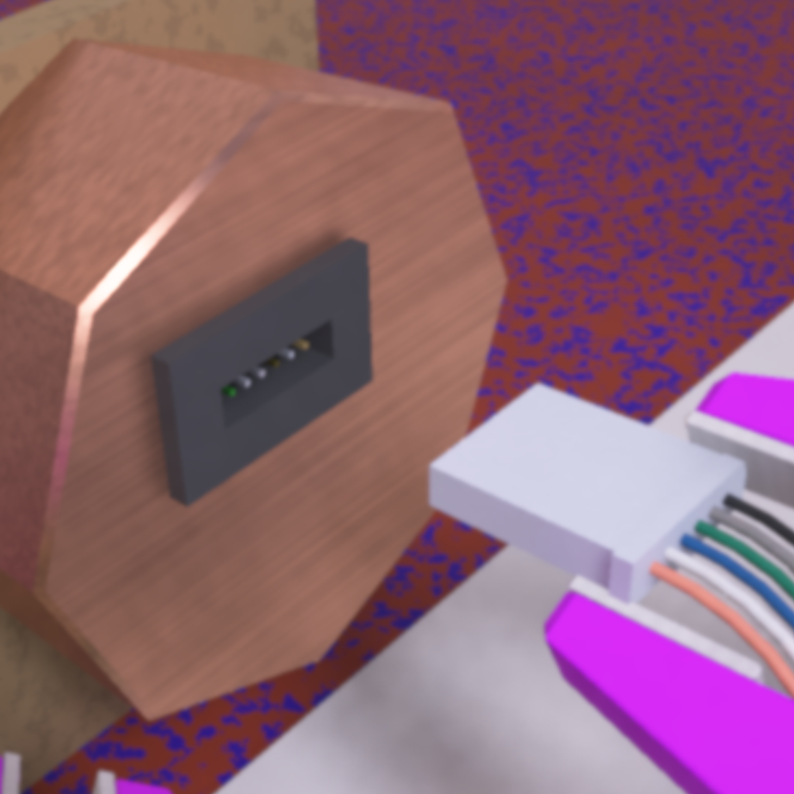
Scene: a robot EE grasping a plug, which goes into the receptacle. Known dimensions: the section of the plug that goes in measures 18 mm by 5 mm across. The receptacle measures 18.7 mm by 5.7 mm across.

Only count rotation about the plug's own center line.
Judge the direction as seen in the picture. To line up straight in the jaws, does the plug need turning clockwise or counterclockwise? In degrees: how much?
counterclockwise, 24°
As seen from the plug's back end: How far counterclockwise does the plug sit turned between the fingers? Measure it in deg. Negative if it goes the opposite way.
-24
